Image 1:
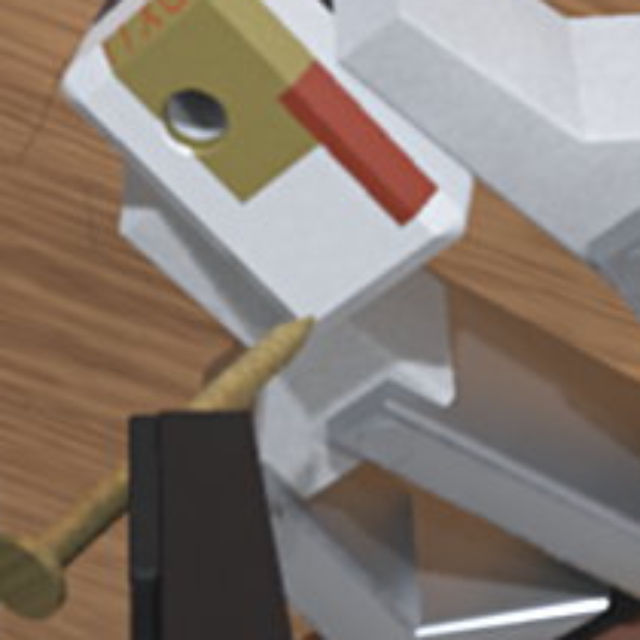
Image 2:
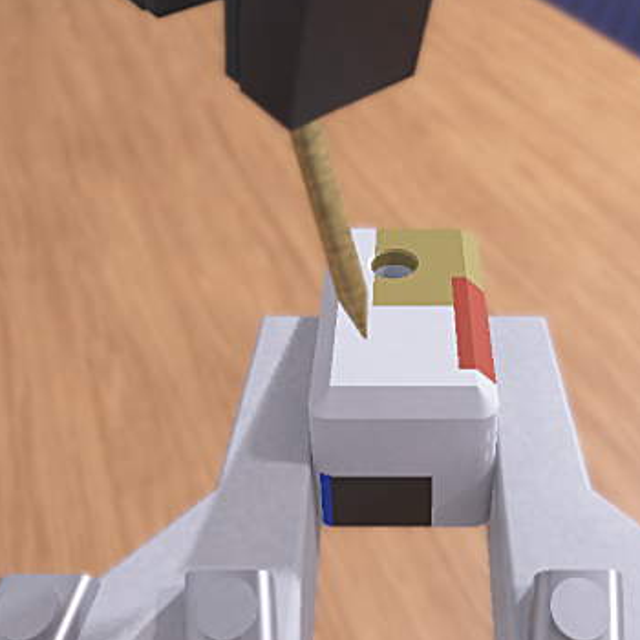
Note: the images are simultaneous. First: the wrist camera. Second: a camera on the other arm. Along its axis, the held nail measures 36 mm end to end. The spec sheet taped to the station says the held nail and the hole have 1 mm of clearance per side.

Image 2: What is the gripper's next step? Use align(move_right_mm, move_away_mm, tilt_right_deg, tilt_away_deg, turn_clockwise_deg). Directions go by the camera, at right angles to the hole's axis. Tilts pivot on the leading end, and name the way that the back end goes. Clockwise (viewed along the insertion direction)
align(2.7, 15.9, 14, -16, 0)
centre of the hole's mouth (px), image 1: [193, 122]
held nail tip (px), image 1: [313, 316]
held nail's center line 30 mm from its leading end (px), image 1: [78, 528]
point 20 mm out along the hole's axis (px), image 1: [132, 268]
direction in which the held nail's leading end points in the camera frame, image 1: [0.55, -0.53, 0.65]
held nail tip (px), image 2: [365, 338]
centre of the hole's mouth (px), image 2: [393, 263]
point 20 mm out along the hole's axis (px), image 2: [391, 86]
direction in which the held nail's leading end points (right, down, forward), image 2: [0.25, 0.94, 0.24]
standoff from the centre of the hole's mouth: 3.8 mm
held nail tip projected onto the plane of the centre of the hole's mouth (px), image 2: [366, 370]
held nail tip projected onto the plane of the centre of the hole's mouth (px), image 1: [321, 289]

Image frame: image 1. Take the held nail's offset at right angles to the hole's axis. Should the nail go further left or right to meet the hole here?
left

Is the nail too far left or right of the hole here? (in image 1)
right
